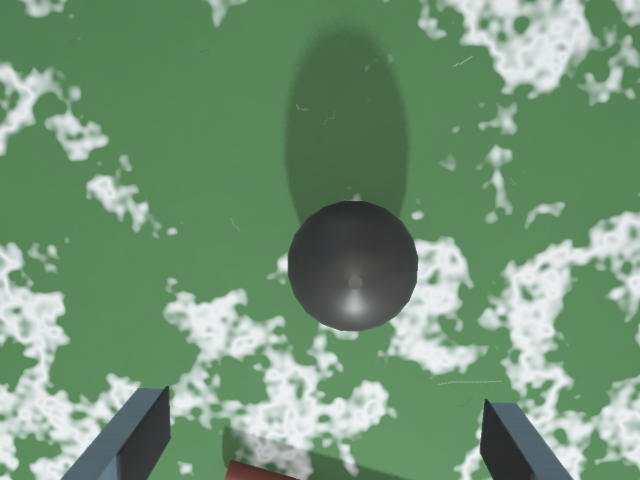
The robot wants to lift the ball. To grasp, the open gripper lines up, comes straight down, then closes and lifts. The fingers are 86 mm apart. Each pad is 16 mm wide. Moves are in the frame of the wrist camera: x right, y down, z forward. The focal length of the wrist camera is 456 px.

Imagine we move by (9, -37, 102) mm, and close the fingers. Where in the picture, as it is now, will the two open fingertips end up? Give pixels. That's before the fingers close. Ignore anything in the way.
(255, 261) and (427, 267)

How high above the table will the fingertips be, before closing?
23 mm

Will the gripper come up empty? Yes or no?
No

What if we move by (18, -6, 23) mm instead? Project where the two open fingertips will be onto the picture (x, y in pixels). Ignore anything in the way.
(248, 366) and (513, 377)
